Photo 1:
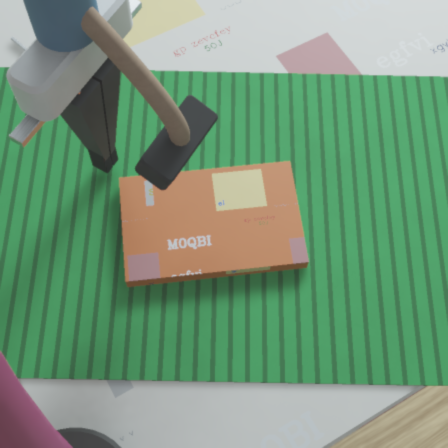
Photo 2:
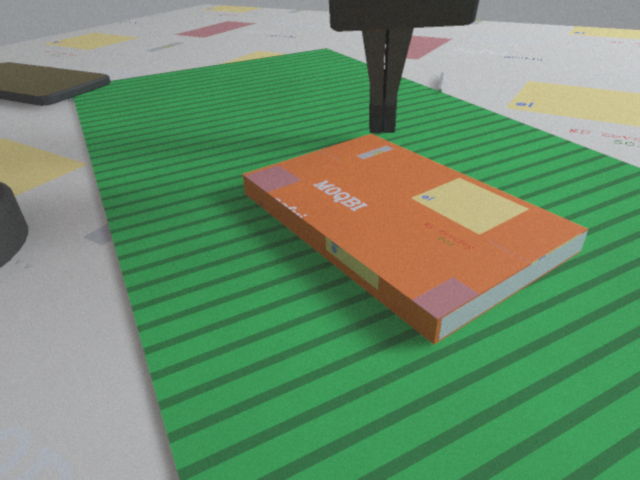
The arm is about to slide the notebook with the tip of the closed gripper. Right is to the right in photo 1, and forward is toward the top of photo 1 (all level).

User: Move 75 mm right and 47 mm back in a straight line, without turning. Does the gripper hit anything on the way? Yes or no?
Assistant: Yes
